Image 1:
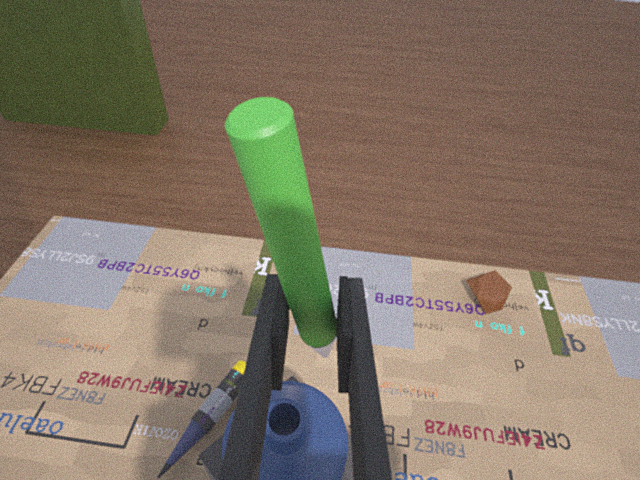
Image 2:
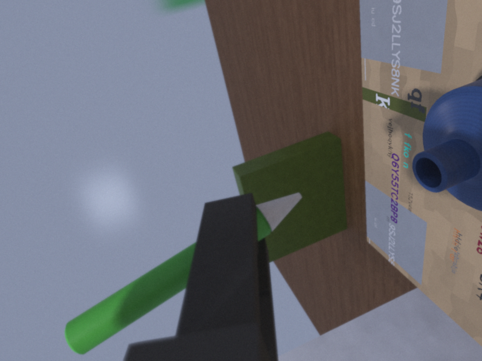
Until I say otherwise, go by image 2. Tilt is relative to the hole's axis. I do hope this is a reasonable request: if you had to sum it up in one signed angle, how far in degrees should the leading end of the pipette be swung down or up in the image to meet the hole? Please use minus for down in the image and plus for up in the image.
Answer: -10°
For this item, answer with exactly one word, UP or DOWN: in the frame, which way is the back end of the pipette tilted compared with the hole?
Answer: DOWN
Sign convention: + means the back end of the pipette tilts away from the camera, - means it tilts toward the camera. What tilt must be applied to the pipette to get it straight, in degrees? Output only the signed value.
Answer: -3
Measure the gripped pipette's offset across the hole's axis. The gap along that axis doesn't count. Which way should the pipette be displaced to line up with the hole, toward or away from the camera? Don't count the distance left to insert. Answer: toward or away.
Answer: away
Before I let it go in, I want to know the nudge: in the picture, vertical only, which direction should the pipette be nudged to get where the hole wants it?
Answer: Down
